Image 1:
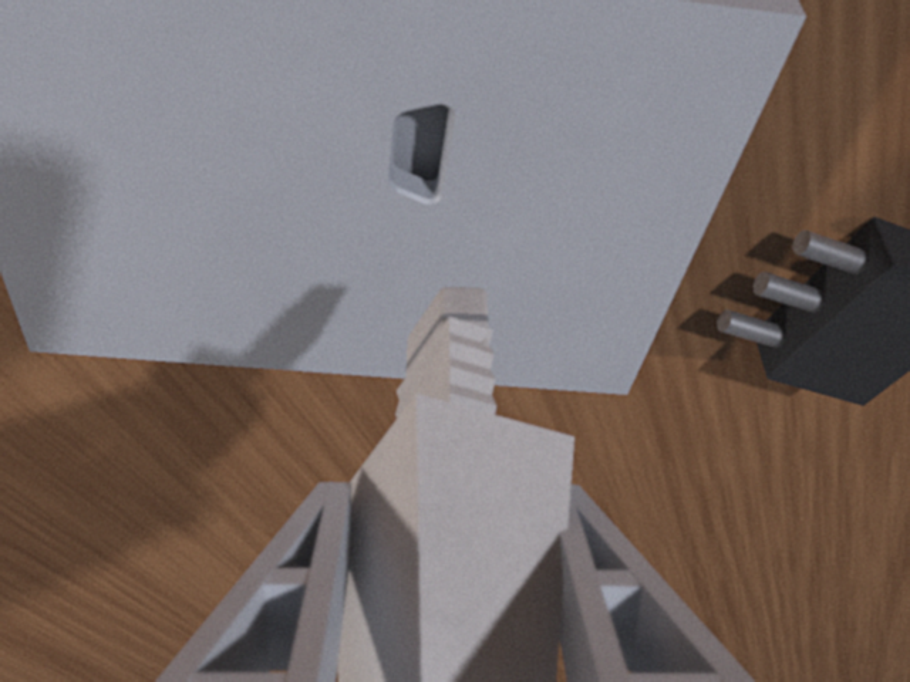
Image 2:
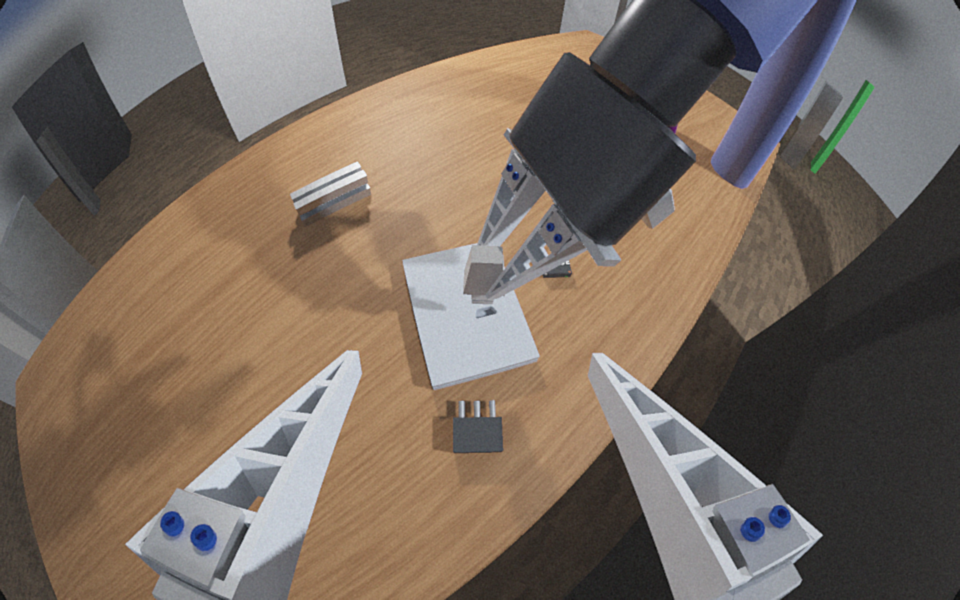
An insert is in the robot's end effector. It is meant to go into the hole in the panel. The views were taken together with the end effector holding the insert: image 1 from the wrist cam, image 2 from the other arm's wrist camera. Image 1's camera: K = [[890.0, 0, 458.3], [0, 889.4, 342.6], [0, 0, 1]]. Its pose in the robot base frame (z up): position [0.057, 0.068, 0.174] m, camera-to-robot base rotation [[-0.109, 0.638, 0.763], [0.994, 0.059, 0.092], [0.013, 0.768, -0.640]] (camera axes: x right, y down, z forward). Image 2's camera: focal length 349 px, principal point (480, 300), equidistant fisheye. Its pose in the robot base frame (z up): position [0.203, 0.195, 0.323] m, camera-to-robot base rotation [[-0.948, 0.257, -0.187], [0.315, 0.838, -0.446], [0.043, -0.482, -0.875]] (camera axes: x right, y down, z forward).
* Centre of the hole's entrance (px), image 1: (419, 155)
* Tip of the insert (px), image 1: (442, 318)
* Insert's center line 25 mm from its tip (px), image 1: (442, 468)
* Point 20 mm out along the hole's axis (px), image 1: (417, 242)
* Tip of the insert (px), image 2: (482, 300)
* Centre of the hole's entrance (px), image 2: (485, 311)
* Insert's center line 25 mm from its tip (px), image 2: (484, 283)
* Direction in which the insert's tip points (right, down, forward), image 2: [-0.04, 0.48, 0.88]
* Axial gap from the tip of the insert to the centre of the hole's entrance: 2.95 cm
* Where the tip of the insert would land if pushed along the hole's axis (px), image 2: (480, 317)
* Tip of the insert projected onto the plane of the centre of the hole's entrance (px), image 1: (442, 183)
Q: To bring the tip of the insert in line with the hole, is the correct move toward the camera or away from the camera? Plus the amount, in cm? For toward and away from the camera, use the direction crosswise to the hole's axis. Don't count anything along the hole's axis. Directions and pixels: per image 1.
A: 0.57 cm toward
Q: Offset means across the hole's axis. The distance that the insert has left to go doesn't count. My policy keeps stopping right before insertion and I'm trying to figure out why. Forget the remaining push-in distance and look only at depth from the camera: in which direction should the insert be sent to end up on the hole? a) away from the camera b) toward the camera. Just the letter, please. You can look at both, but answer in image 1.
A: b
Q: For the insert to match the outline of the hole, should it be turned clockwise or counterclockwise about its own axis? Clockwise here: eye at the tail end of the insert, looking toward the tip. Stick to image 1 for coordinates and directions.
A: Counterclockwise
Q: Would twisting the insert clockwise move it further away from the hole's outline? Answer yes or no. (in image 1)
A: Yes
